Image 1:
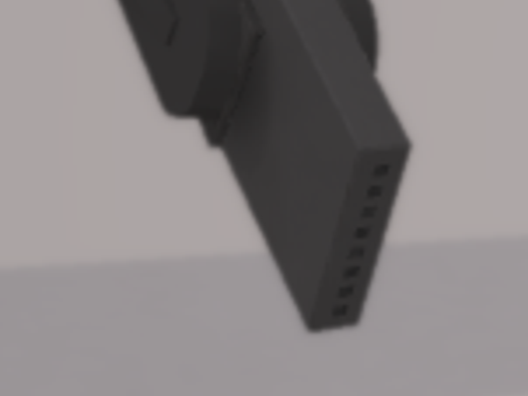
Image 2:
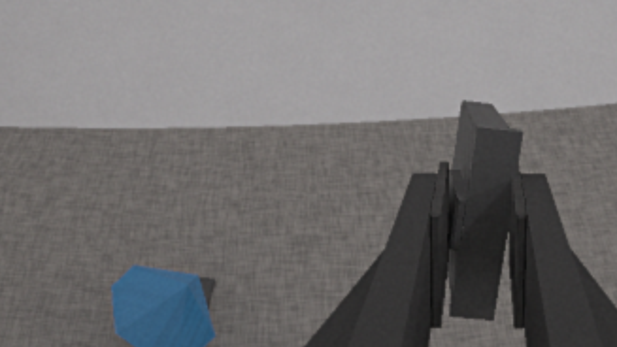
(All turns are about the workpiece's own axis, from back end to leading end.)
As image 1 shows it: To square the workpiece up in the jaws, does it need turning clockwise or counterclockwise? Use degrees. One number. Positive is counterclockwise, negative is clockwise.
-8

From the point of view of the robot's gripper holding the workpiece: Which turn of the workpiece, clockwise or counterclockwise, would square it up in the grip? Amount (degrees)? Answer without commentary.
8 deg counterclockwise

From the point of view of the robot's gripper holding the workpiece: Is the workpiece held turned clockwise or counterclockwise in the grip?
clockwise

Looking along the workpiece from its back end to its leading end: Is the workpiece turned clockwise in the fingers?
yes
